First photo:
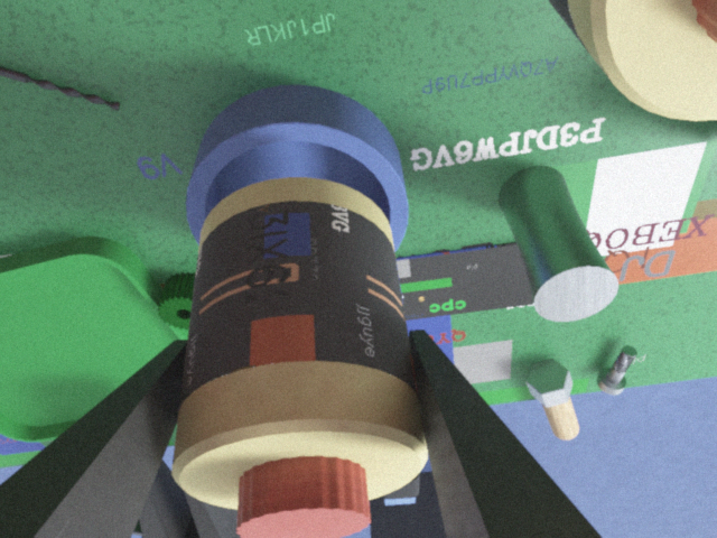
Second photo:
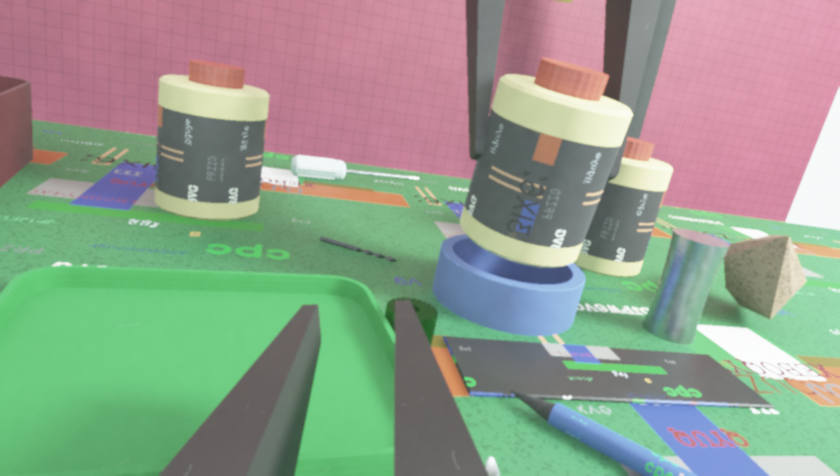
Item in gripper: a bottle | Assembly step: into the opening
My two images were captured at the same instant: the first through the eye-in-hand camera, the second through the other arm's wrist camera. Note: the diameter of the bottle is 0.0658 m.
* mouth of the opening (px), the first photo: (299, 221)
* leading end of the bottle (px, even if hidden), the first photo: (298, 243)
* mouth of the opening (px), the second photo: (512, 259)
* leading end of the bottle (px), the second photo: (517, 239)
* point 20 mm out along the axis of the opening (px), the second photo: (520, 224)
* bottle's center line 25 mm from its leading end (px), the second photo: (531, 196)
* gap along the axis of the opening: 12.0 mm
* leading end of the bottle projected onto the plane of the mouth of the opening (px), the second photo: (512, 259)
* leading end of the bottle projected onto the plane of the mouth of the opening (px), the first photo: (299, 221)
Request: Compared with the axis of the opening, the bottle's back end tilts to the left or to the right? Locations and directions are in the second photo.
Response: right
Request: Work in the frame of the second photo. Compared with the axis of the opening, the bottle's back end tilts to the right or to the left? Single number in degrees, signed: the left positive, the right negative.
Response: -4
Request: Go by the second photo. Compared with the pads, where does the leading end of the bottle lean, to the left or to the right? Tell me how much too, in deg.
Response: 2 degrees left
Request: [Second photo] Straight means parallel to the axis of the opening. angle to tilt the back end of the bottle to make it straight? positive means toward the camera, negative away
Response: -6°
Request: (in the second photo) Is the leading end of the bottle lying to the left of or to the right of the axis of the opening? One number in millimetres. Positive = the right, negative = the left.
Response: 0.0
